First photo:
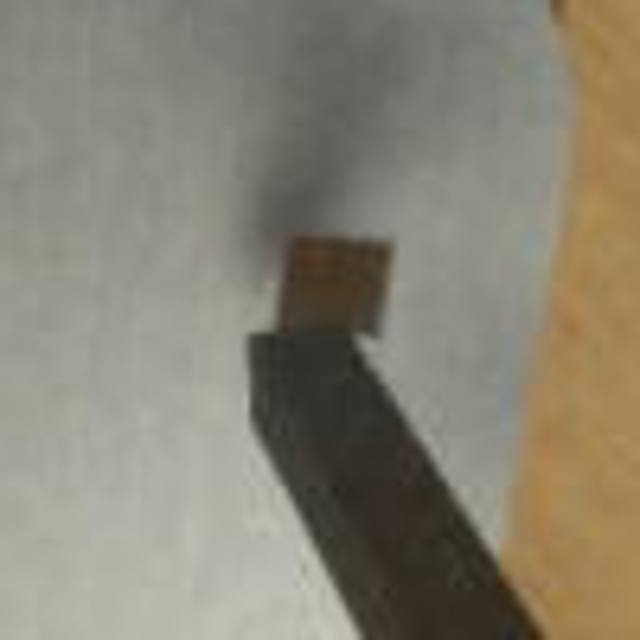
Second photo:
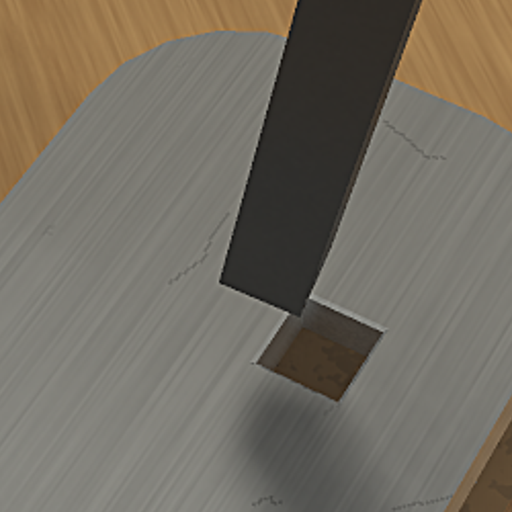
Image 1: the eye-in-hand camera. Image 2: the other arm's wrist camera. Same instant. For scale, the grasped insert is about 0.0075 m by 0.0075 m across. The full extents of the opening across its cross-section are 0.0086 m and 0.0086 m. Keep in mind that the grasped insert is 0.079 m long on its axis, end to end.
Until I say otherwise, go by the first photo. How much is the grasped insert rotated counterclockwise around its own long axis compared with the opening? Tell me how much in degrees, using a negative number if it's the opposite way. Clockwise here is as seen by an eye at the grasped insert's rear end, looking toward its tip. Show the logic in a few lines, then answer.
Across its tip, its midline runs from (248, 377) to (344, 363)
Matched to the opening, that would run from (248, 370) to (343, 370)
So it's rolled about 9° counterclockwise
=> 9
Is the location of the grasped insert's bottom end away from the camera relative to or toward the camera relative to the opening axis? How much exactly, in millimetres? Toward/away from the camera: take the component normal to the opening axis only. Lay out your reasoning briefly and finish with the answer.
The first photo: tip at (296, 370), opening at (334, 287)
The second photo: tip at (275, 265), opening at (319, 345)
Let g be the gap along the axis, d the offset away from the first photo's camera, and s the offset to the right in the first photo
s ≈ -3.6 mm
In the first photo it looks 5.9 mm out along the axis: 0.38 g + 0.92 d + 0.02 s = 5.9
In the second photo it looks 6.9 mm out along the axis: 0.54 g - 0.81 d - 0.24 s = 6.9
Solving: g = 12.9 mm, d = 1.2 mm
=> Away, 1.2 mm
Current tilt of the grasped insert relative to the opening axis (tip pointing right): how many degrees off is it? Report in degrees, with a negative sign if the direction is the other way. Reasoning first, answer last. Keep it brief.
Tip at (296, 370)
30 mm back along its center line: (405, 561)
If it were straight, that would be at (312, 561)
The difference has a component of 92.0 px right
At about 15.44 px/mm, that's 92.0 / 15.44 = 6.0 mm
Its rear end leans asin(6.0 / 30) = 12° that way, so its tip points left
=> -12
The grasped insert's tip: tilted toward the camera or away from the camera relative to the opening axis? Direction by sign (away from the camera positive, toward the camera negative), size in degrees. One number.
-2
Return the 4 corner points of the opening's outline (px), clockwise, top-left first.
(288, 234), (393, 244), (378, 340), (275, 330)
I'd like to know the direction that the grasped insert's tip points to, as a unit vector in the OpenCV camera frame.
[-0.39, -0.33, 0.86]
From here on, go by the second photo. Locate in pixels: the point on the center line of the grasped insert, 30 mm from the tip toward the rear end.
(340, 67)
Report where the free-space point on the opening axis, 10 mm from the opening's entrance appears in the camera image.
(319, 283)
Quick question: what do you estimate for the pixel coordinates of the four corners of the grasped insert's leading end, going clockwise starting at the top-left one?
(251, 214), (330, 248), (300, 317), (218, 282)
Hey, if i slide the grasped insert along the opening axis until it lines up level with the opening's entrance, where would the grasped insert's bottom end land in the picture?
(278, 346)
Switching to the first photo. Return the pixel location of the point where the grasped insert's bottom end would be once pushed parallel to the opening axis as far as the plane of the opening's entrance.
(291, 305)
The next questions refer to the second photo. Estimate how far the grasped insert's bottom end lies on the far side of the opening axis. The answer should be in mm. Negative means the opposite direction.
0.0
